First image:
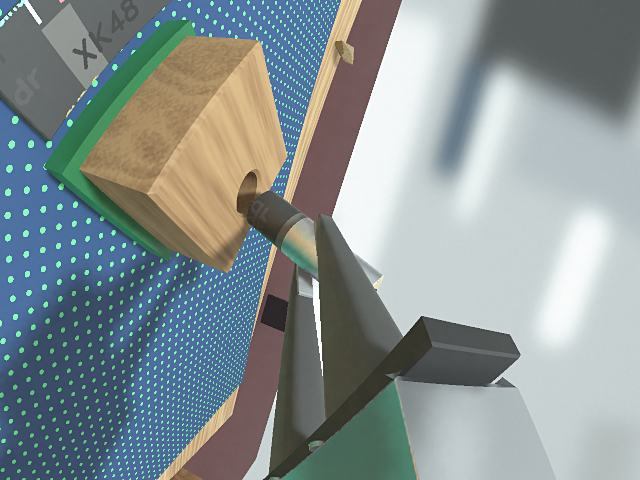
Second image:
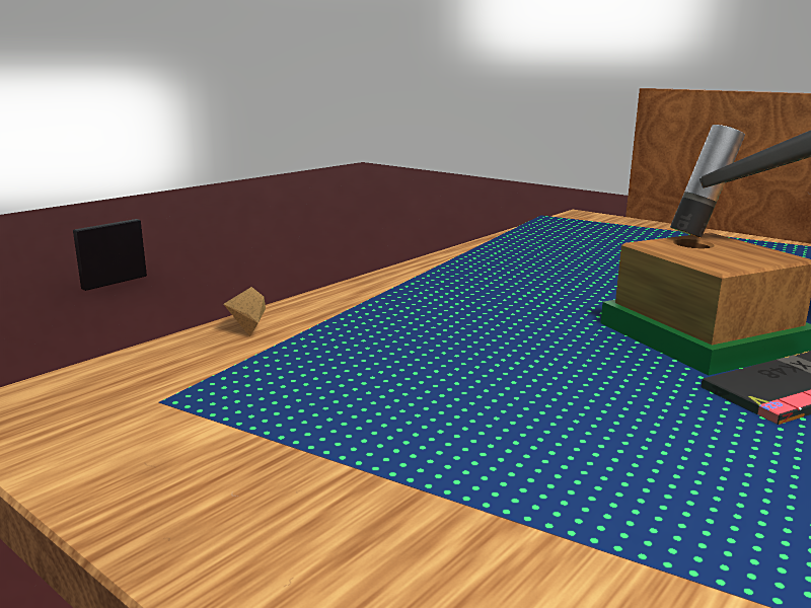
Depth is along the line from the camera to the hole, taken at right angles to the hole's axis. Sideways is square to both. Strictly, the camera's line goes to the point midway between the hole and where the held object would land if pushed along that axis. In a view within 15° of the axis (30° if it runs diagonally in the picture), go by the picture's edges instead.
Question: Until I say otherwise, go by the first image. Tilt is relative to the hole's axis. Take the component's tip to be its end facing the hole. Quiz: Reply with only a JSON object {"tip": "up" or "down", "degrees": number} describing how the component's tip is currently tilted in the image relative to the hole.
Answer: {"tip": "up", "degrees": 18}

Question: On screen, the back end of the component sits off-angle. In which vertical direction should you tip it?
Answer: Up

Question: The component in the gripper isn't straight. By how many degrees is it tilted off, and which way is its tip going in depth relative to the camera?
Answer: 9°, tip away from the camera

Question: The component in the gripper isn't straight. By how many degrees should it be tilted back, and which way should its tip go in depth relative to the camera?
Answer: 9°, tip toward the camera

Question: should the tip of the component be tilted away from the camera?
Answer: no

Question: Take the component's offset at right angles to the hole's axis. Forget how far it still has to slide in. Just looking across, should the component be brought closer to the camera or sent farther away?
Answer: closer

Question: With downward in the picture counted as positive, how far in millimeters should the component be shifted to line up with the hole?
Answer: -4.9 mm
